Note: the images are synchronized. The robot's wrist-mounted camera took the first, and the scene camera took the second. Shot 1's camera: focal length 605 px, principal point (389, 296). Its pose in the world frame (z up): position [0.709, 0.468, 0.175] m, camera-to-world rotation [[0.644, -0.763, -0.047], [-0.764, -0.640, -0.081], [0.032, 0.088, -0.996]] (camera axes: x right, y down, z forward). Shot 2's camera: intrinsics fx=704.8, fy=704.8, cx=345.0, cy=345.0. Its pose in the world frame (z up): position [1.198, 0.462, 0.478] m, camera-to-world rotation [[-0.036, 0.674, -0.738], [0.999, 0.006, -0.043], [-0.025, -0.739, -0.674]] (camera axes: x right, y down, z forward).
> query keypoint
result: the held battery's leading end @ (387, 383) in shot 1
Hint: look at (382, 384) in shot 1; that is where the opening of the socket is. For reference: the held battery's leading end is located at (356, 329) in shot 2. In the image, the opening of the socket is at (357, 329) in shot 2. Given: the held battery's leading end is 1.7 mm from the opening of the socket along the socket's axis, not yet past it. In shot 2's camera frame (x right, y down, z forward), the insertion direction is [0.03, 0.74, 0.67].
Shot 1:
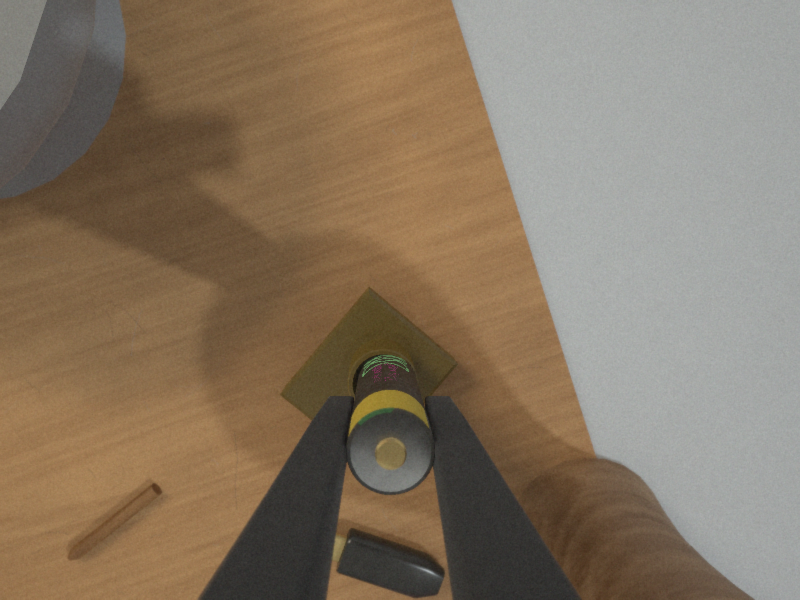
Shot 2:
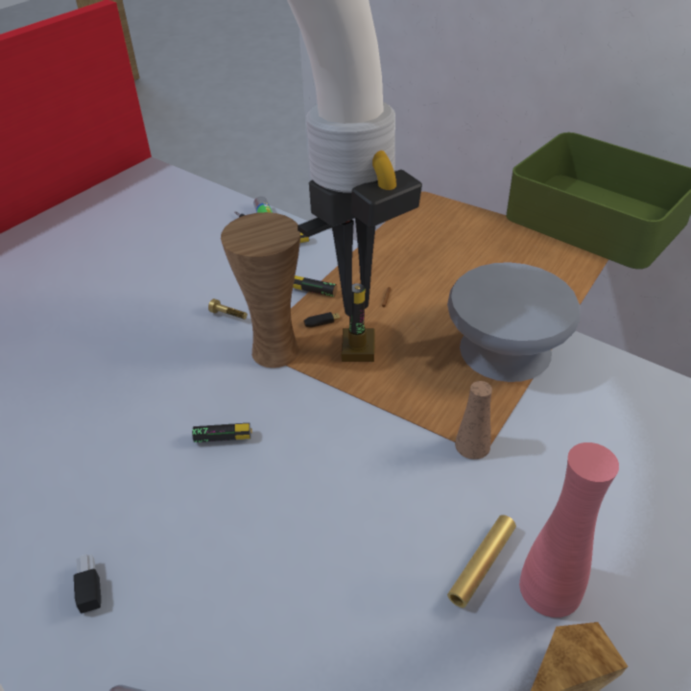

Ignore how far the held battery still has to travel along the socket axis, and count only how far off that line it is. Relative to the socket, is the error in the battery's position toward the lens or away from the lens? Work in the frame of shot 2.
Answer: Toward the lens
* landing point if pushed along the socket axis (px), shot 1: (387, 382)
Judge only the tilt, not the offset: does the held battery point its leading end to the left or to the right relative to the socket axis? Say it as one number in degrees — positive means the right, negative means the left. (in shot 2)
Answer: -1
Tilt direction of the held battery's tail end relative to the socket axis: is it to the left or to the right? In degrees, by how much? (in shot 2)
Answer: 1° right
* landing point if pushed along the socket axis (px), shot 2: (356, 330)
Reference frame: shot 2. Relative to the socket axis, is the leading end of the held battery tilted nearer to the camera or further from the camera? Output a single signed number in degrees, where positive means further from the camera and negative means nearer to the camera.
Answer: 0
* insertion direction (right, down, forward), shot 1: [-0.03, -0.09, 1.00]
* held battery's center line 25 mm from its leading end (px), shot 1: (388, 411)
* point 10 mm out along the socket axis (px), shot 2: (357, 321)
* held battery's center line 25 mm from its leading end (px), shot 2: (357, 309)
